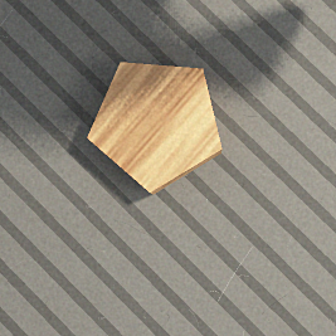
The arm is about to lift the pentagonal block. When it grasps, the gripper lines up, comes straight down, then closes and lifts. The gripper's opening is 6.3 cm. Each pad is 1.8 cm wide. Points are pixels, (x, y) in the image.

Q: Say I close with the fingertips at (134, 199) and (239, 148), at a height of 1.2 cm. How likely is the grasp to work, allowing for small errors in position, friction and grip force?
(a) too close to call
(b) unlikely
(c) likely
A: c
